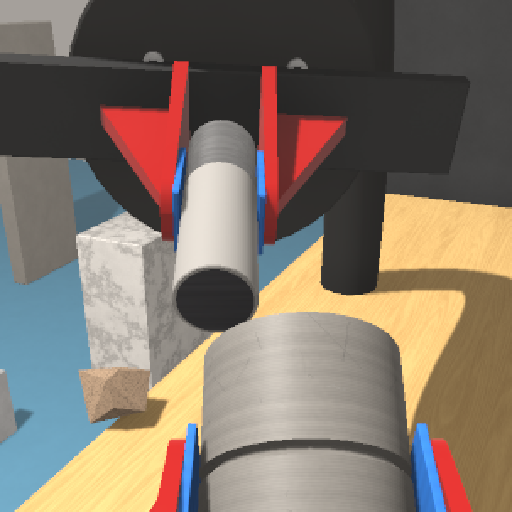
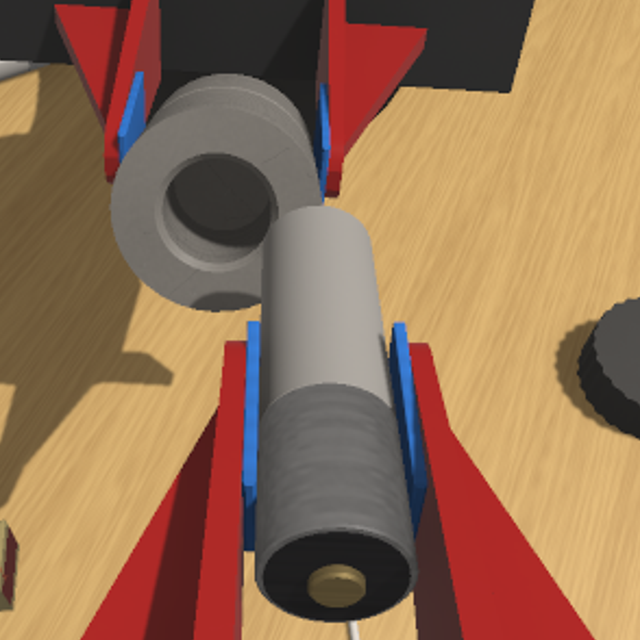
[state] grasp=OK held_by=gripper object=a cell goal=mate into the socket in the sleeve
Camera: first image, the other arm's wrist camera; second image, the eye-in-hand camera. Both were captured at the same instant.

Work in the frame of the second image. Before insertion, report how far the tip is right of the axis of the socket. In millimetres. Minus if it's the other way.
13.9

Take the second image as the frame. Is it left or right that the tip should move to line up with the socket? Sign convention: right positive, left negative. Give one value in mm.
-13.9

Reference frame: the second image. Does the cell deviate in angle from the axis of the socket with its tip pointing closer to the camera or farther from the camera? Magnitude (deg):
closer, 17.0 deg

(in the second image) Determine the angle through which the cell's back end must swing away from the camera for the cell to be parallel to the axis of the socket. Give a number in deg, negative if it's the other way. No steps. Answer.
-17.0
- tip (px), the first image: (215, 302)
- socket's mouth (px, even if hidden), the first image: (301, 364)
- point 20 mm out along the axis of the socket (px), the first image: (298, 260)
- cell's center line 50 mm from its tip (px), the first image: (222, 151)
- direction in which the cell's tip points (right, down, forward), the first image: [0.02, 0.74, -0.67]
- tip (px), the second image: (316, 249)
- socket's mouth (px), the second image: (216, 213)
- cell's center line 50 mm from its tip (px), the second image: (336, 579)
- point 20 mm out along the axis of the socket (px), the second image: (206, 258)
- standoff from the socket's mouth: 12.1 mm
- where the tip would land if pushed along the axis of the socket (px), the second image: (313, 224)
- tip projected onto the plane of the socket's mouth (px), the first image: (213, 366)
